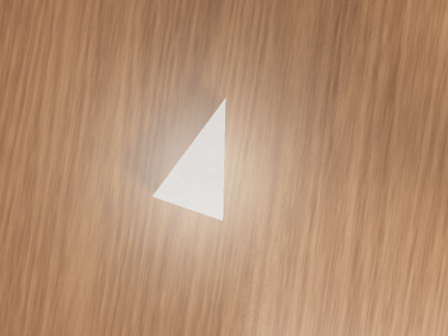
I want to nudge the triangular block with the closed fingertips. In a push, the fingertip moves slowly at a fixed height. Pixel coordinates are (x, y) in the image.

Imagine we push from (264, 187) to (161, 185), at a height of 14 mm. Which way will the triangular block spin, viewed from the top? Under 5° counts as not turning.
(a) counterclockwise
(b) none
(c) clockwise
c
